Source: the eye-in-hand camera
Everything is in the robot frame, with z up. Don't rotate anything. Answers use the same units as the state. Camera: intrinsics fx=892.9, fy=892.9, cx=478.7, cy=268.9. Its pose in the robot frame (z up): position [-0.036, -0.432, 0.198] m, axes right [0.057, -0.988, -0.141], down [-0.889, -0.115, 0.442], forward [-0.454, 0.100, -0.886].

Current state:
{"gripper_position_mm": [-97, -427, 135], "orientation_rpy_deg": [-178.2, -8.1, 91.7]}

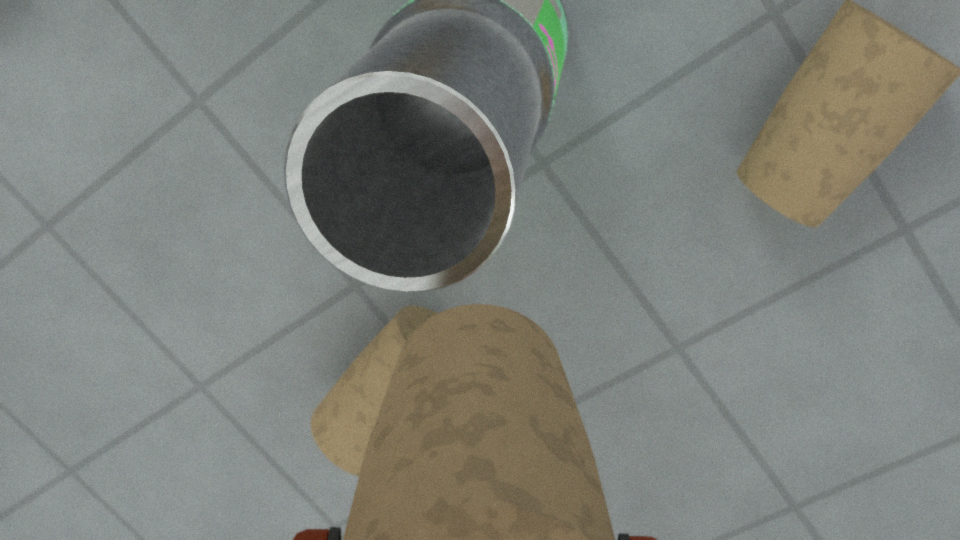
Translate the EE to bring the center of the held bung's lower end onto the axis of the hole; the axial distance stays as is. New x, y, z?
[-77, -414, 135]

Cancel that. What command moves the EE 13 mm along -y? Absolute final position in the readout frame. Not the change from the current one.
[-97, -440, 135]
